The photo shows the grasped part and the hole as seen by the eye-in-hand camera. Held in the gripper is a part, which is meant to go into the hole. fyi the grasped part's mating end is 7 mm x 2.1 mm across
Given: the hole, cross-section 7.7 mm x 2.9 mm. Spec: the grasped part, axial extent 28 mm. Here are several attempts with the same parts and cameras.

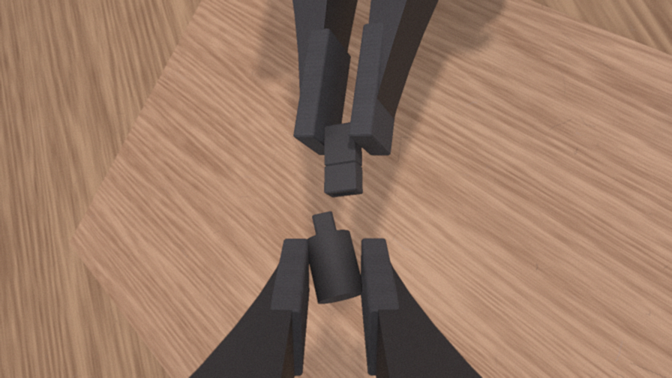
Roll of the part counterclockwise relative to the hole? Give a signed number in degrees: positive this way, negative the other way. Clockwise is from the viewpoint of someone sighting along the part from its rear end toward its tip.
-24
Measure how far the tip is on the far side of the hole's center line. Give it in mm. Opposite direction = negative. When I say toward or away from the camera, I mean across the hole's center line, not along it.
3
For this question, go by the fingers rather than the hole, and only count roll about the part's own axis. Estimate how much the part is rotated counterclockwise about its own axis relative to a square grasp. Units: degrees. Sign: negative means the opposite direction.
1
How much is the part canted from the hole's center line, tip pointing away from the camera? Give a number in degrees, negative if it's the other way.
5

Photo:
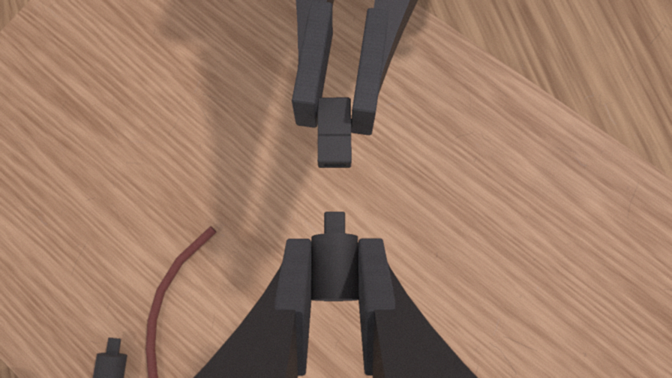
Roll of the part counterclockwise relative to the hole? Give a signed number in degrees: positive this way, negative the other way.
0
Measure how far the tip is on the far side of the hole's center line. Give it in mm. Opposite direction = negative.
0
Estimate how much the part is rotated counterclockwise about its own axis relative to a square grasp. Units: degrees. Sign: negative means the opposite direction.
0
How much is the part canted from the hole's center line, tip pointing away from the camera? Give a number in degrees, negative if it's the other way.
0

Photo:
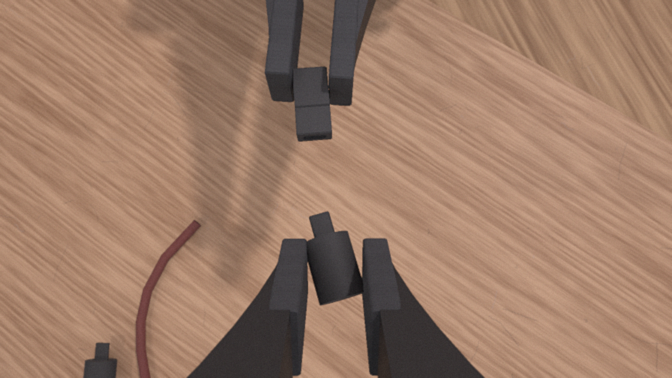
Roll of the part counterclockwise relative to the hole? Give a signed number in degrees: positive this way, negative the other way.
0
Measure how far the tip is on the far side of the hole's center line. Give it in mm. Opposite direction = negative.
9
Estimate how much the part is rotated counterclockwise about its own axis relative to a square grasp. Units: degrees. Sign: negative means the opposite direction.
0
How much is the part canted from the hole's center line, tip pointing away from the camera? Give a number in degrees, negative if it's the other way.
0

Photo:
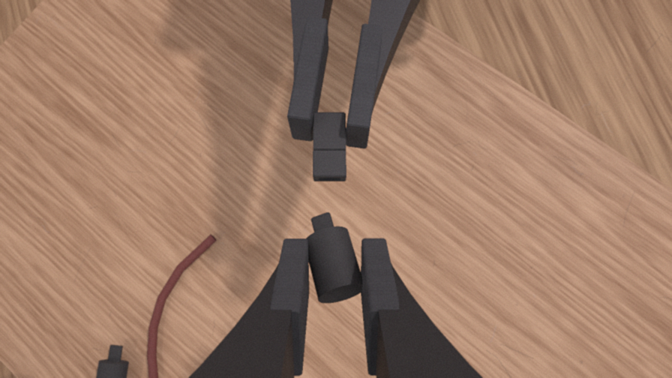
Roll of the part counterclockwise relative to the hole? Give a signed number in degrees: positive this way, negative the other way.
12
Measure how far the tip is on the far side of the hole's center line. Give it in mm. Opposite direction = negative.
1
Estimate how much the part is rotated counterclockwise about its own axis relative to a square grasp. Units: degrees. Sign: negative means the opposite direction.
14
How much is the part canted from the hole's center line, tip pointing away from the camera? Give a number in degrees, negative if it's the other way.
16

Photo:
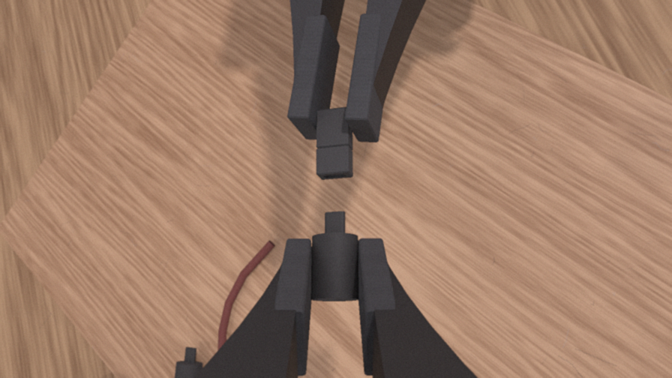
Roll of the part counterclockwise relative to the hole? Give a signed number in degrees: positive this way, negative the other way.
0
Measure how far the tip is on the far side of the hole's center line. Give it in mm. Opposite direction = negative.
0
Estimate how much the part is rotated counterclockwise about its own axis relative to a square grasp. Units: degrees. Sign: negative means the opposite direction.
15
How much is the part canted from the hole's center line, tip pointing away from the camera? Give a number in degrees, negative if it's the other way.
0

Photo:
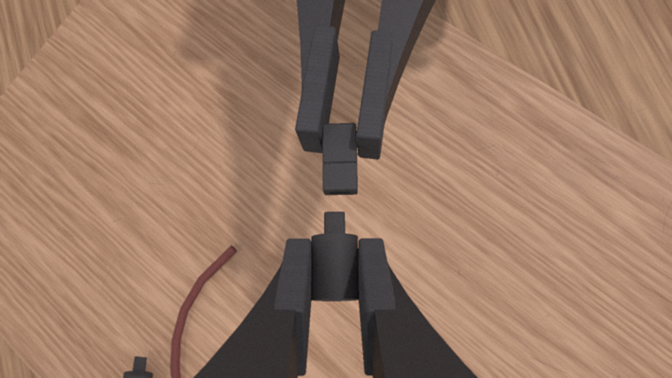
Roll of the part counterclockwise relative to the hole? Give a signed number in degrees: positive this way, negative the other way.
-2
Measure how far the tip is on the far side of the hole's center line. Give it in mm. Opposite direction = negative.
0
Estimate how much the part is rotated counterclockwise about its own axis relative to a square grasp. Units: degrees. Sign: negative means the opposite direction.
3
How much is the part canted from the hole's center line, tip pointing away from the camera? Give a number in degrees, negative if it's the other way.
0

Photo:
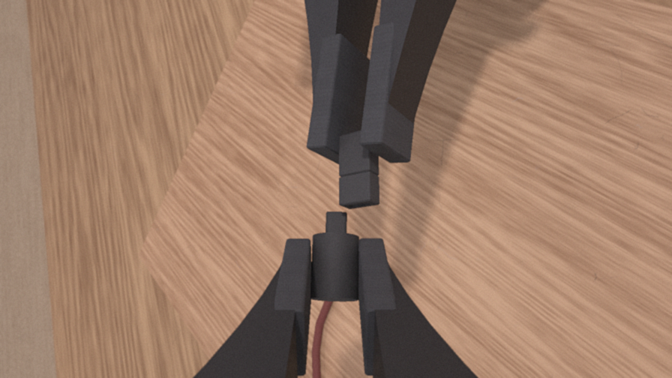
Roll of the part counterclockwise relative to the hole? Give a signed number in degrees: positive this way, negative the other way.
-34
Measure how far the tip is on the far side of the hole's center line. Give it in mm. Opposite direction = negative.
8
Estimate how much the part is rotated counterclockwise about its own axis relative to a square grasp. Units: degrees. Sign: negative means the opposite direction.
0
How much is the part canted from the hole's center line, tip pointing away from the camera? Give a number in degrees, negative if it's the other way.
1

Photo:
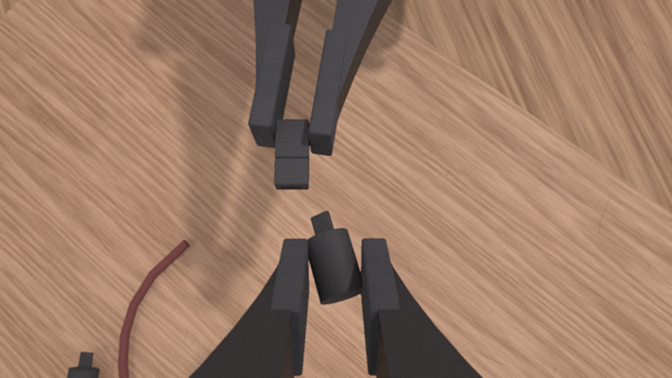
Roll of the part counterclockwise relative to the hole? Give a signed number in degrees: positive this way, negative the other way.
26
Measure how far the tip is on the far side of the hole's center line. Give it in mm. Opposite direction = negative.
-1
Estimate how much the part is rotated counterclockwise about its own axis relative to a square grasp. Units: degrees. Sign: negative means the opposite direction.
27
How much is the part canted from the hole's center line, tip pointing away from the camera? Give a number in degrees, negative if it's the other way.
8
